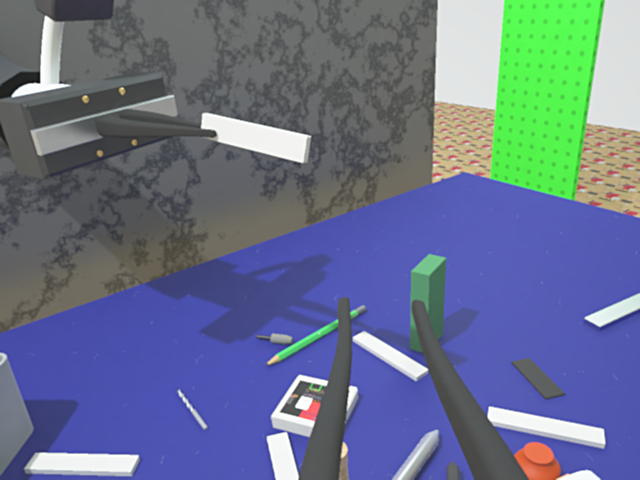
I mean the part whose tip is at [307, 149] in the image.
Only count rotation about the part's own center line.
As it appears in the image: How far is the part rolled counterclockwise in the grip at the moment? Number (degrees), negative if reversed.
-15
